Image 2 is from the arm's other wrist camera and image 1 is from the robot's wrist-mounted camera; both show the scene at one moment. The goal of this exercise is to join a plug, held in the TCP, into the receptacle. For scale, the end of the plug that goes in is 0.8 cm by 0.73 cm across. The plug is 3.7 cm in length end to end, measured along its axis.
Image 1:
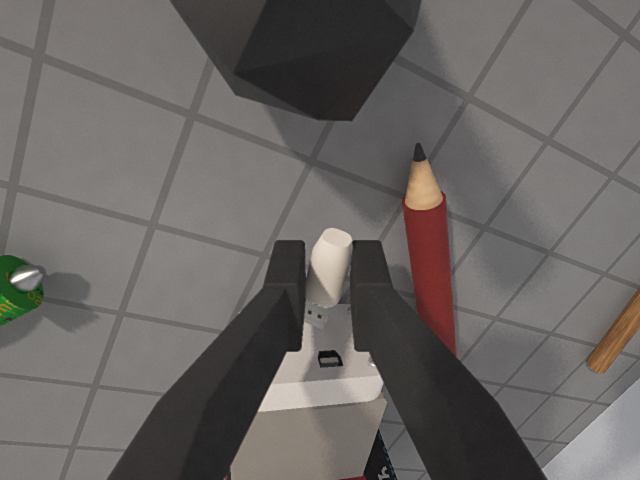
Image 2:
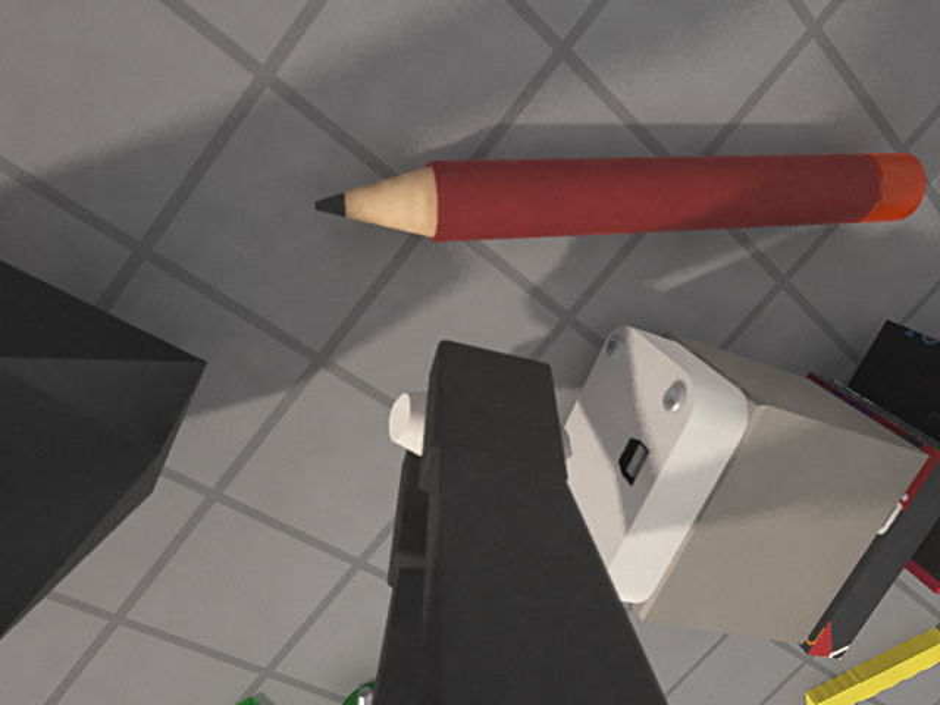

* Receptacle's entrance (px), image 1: (329, 358)
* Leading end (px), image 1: (315, 318)
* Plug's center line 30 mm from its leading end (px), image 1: (332, 253)
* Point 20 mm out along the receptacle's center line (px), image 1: (339, 315)
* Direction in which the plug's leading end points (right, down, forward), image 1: [-0.19, 0.76, 0.62]
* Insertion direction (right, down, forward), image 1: [-0.16, 0.83, 0.53]
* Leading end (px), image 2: (559, 447)
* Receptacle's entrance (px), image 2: (632, 459)
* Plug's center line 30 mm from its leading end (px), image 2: (431, 423)
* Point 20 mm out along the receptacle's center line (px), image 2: (547, 438)
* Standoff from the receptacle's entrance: 11.6 mm
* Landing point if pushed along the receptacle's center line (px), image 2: (605, 458)
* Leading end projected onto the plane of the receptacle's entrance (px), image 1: (310, 342)

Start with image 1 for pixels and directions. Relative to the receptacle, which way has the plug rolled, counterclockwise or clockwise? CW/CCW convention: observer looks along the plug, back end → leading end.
Clockwise

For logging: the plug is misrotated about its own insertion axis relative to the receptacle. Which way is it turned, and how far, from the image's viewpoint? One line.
clockwise 32 degrees

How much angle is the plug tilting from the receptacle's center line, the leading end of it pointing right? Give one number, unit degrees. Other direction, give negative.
-3

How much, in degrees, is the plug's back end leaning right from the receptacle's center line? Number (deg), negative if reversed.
3

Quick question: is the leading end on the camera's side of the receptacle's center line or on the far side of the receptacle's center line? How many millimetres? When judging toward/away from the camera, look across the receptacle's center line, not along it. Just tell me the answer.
Far side, 5.8 mm

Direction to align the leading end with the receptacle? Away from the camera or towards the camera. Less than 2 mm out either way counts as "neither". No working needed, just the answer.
Towards

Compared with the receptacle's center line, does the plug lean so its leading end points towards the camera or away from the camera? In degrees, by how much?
Away, 6°

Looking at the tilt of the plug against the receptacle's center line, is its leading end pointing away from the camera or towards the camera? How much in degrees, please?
Away, 6°
